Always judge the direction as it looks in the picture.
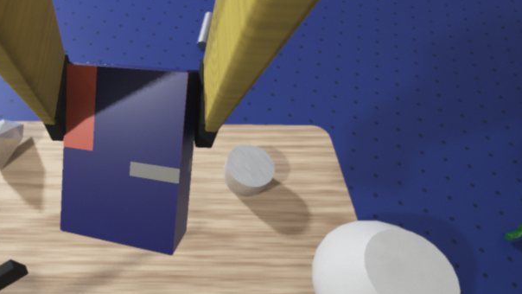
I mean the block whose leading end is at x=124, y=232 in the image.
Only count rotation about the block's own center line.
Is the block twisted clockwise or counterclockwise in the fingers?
Clockwise
